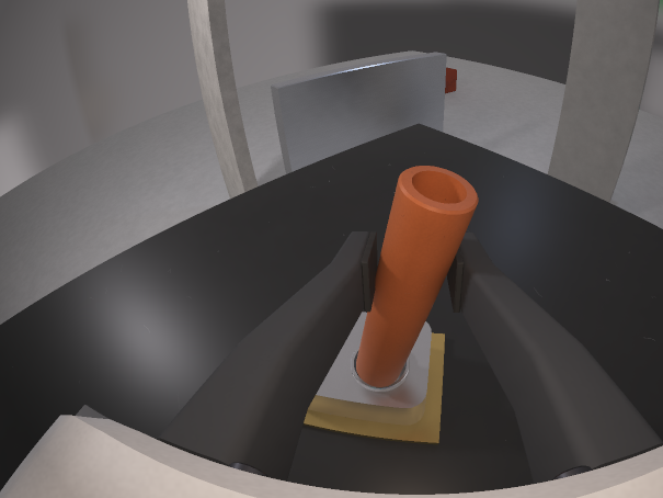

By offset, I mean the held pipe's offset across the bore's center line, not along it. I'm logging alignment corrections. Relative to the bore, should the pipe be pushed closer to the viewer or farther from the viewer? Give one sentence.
It should be pushed farther from the viewer.

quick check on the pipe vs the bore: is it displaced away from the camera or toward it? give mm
toward the camera, 5.4 mm

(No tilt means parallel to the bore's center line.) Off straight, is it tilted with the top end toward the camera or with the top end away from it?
Top toward

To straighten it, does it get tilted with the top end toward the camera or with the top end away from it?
Top away

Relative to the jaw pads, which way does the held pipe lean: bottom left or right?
left

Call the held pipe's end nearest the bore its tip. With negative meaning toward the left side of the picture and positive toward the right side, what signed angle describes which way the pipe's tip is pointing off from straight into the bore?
-12°

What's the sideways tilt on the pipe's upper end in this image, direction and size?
Right, 12°
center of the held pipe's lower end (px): (378, 366)
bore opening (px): (380, 362)
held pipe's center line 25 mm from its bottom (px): (385, 346)
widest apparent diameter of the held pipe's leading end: 45 px
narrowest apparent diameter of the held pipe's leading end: 38 px
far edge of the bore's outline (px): (376, 340)
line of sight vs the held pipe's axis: 27°
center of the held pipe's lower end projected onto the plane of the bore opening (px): (379, 370)
